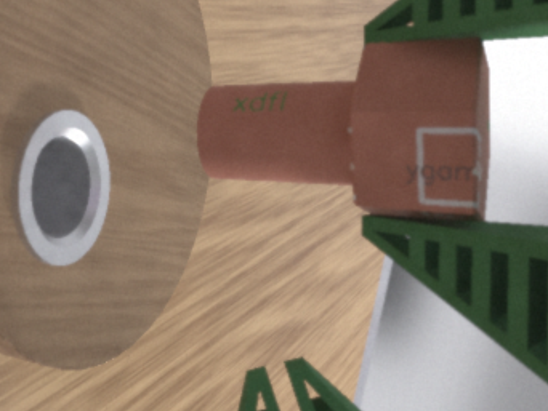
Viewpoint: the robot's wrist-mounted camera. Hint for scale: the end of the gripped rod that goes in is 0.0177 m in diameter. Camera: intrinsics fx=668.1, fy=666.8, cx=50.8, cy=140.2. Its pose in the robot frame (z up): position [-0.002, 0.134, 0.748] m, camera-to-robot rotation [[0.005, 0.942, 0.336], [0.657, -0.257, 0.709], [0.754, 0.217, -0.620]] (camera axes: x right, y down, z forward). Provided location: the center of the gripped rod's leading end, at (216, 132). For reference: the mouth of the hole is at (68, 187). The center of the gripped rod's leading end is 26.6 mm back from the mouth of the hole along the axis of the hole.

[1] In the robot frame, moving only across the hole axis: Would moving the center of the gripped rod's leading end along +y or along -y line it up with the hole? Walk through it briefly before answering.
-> Move toward the bottom of the picture ≈ 11.8 mm, along [0.93, -0.30, 0.21]
Move to the far side ≈ -10.0 mm, along [0.31, 0.95, -0.03]
y: 11.8 × -0.3 + -10.0 × 0.95 = -13.0 mm
=> -y

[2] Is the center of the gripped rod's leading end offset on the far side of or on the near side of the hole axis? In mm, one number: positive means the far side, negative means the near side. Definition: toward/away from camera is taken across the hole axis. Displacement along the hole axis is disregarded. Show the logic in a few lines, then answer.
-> Tip at (216, 132), hole at (68, 187)
Gap along the axis ≈ 26.6 mm
Pushed straight in, it lands at (97, 131)
Its miss has a component of 27.3 px to the far side
Scale that way ≈ 2.72 px/mm
Offset = 27.3 / 2.72 = 10.0 mm
=> +10.0

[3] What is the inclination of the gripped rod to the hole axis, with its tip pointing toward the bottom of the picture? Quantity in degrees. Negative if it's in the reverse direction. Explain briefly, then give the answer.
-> Tip at (216, 132)
30 mm back along its center line: (392, 133)
If it were straight, that would be at (391, 133)
The difference has a component of 0.2 px toward the bottom of the picture
At about 6.15 px/mm, that's 0.2 / 6.15 = 0.0 mm
Its tail end leans asin(0.0 / 30) = 0° that way
=> 0

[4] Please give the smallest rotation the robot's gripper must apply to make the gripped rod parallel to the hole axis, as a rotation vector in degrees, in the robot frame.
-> [0, 0, 0]

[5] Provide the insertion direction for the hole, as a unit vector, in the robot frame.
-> [0.19, -0.09, -0.98]
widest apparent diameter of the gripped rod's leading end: 93 px
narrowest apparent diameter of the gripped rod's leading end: 37 px
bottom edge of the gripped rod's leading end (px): (214, 178)
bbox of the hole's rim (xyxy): [36, 136, 96, 239]
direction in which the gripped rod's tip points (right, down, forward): [-0.80, -0.02, 0.60]
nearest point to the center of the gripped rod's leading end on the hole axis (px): (191, 195)
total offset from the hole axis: 15.5 mm
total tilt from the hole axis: 0 degrees
